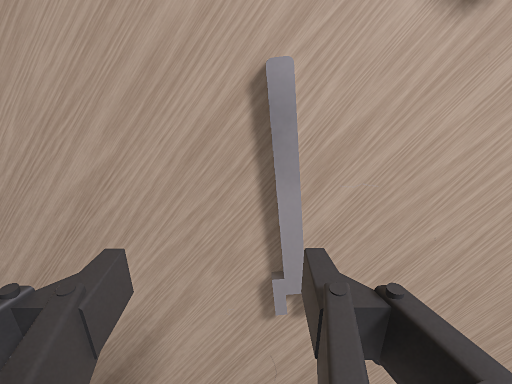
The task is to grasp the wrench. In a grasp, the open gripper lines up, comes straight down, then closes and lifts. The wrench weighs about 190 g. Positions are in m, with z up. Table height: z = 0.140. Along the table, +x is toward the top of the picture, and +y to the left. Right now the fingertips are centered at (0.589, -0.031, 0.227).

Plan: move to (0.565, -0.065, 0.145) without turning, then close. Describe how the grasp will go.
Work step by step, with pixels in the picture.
Open fingertips: (239, 218) and (334, 218)
Their height above the table: 0.005 m
Way in: clear.
The fingers overlap it by 0.003 m from their tips.
Width at the pads: 0.015 m
Once gripped, the pads press on it head-on.
Weight: about 190 g
Center of mass: (290, 217), 0.001 m horizontally from the middle of where it's gripped
The pads can hold that.
Answer: It's held firmly, and lifts cleanly.
